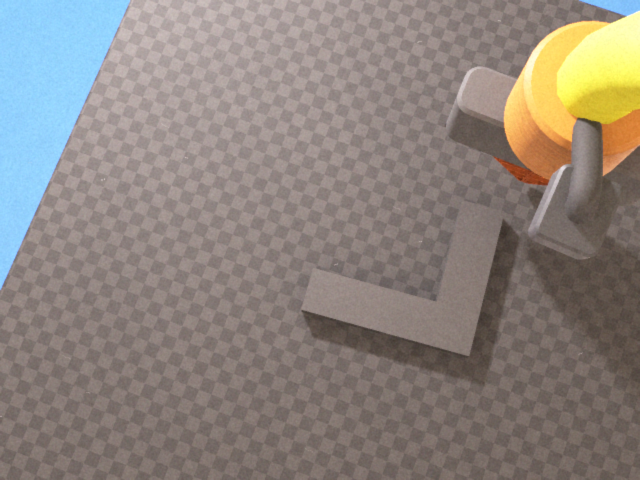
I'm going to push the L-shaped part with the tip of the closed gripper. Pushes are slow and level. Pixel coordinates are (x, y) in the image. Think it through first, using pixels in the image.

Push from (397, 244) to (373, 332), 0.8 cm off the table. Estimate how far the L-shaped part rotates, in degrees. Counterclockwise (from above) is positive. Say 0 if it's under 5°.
Center of mass: (420, 291)
Looking along the push, its line passes 2.3 cm right of the center of mass.
Pushing on the right turns it counterclockwise.
Answer: 21
